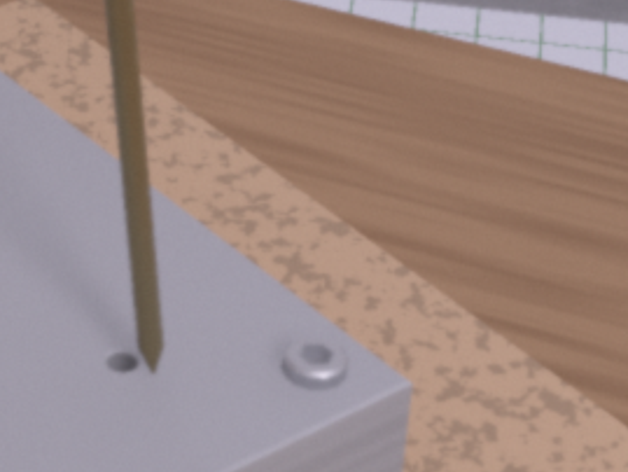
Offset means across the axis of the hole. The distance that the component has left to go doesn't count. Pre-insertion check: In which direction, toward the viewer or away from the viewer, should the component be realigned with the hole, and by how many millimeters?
Away from the viewer, 2 mm

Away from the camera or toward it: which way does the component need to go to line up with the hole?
away

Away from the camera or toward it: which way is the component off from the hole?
toward

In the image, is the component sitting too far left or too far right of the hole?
Right

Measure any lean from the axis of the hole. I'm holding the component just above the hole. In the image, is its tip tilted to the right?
Yes

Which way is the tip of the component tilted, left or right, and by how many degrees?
Right, 6 degrees

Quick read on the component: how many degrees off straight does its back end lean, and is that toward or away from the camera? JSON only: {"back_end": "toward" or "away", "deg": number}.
{"back_end": "toward", "deg": 8}

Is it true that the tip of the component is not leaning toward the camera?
Yes

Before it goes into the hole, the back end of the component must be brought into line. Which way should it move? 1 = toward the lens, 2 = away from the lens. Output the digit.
2
